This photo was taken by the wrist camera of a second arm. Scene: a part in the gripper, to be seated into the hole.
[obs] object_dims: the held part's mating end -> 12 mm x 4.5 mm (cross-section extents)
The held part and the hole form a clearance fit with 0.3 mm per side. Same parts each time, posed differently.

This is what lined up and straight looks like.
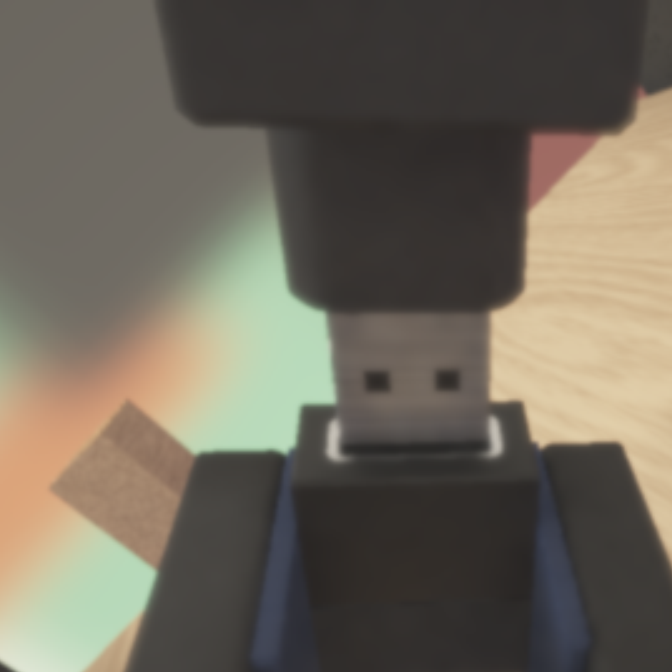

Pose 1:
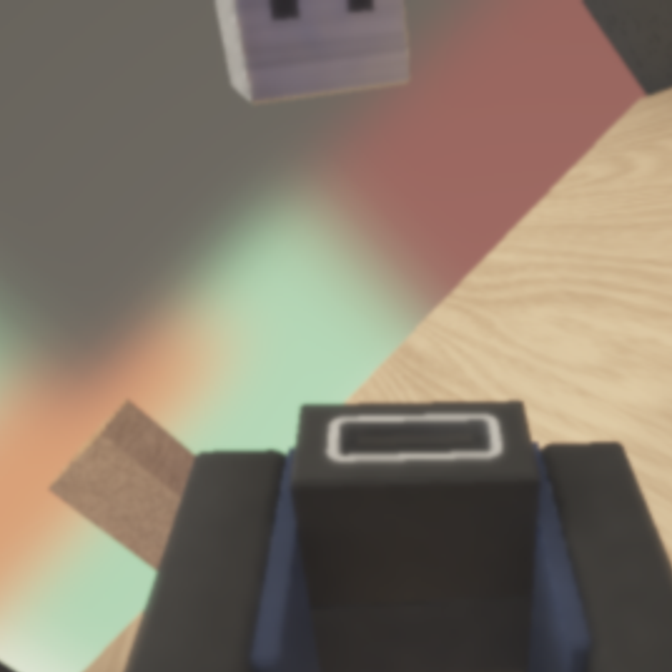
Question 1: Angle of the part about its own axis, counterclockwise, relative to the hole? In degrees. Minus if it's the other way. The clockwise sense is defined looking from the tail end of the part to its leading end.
23

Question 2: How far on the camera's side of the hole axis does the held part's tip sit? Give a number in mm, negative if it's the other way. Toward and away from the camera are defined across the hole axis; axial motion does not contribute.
-10

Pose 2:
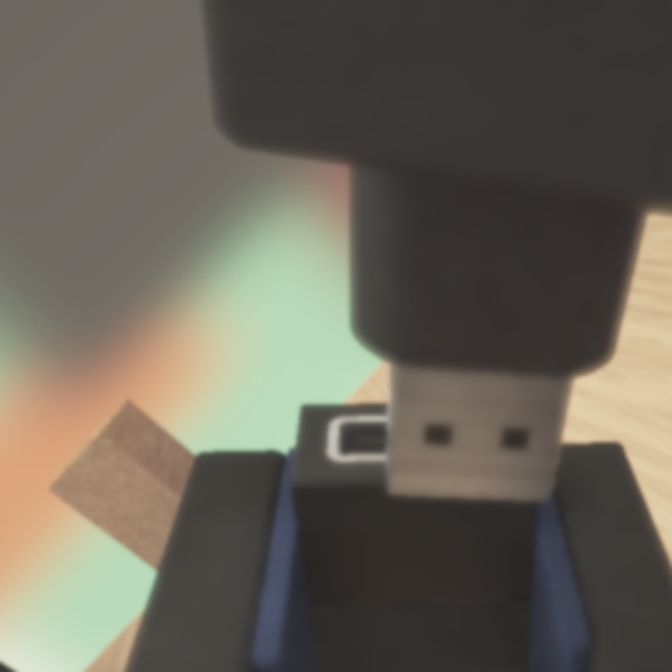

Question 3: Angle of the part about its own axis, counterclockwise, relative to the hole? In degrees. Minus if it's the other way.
-1

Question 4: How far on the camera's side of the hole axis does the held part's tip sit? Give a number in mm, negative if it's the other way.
9

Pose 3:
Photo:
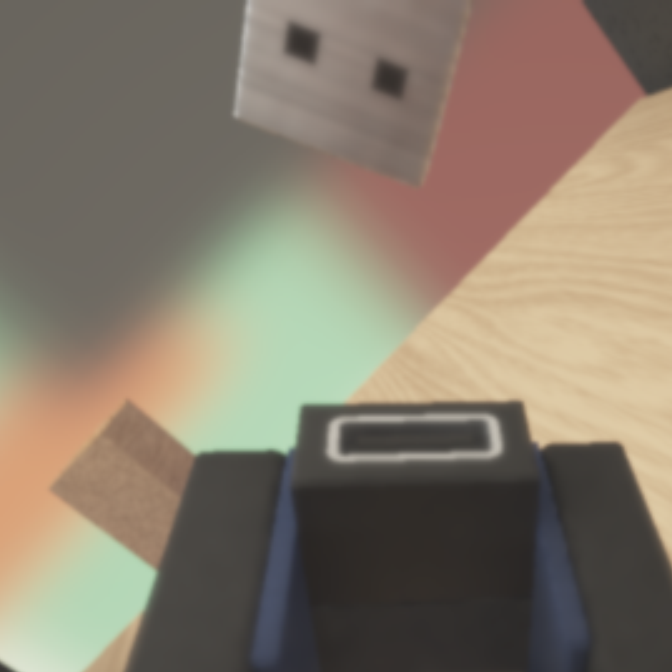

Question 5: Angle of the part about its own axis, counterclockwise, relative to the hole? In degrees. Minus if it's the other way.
-10

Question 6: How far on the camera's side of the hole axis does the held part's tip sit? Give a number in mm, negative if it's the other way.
0

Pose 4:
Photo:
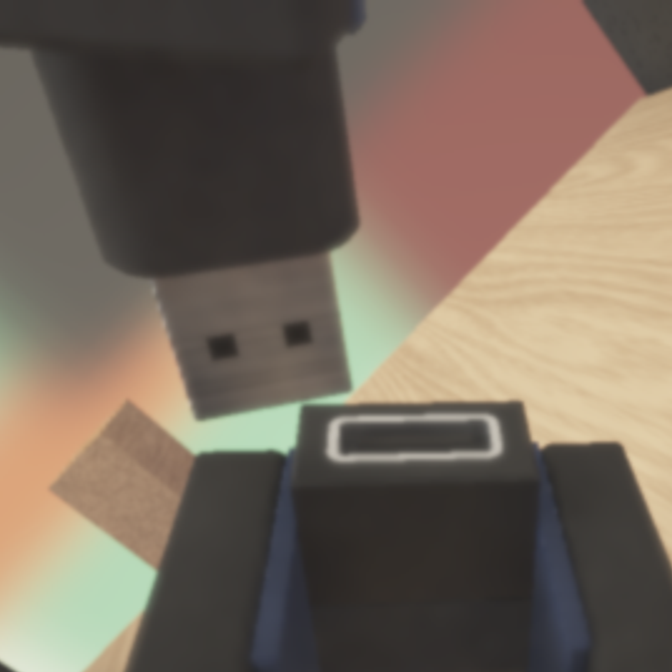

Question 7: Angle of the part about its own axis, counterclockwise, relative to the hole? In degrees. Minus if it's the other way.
14

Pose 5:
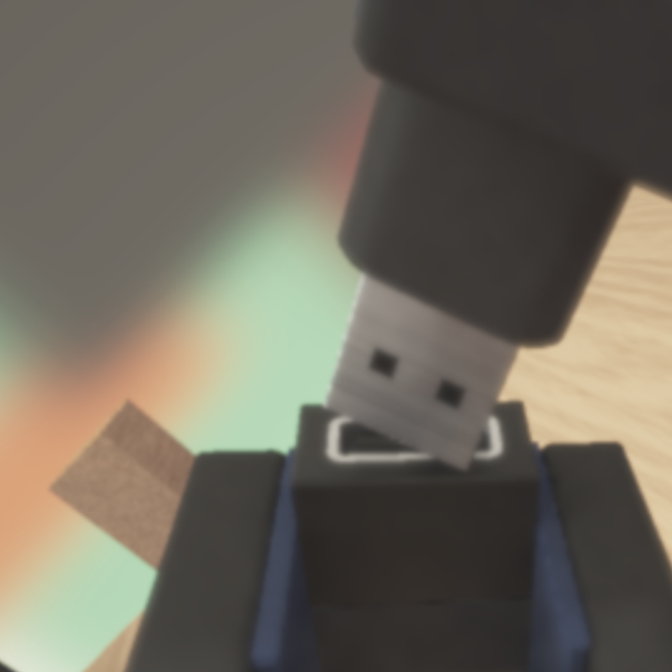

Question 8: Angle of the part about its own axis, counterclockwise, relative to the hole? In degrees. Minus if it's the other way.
-17

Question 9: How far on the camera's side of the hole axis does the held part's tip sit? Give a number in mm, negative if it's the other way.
2

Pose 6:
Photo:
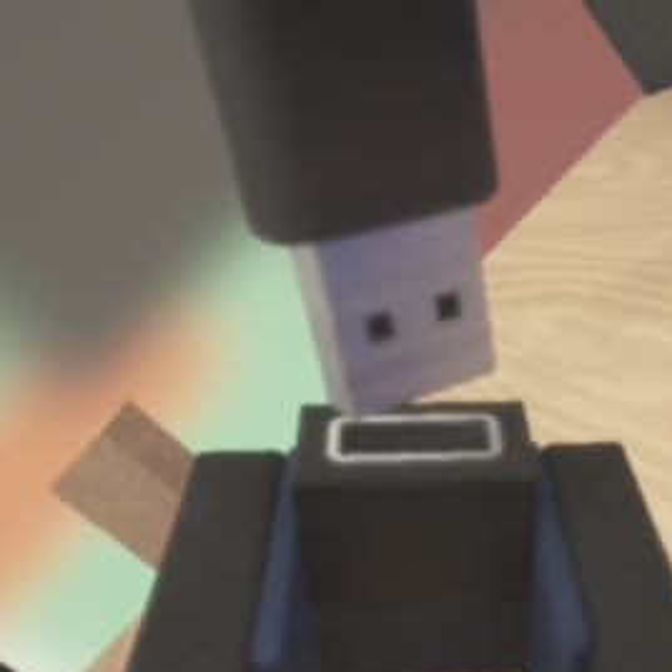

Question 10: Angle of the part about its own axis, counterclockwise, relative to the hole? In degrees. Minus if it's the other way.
28

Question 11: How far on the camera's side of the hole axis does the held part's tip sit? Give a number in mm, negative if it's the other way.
5

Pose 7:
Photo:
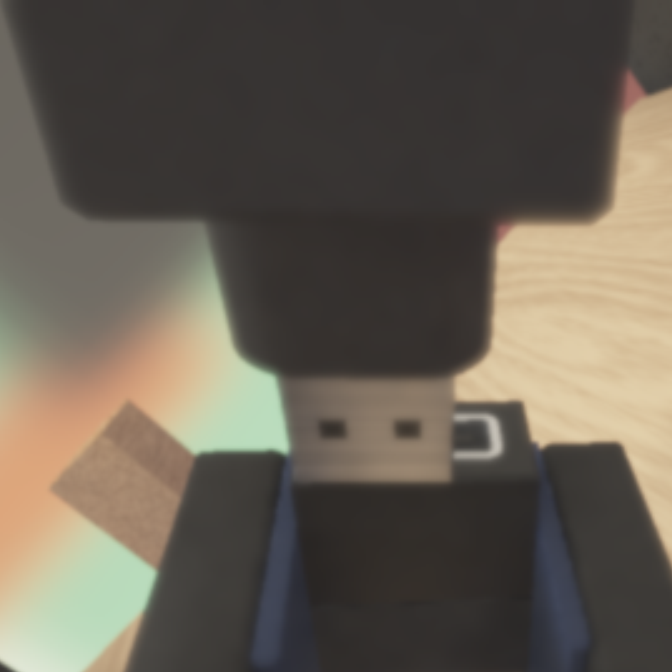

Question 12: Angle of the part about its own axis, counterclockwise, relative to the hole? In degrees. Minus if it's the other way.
-1

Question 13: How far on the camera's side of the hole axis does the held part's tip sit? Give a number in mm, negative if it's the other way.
4
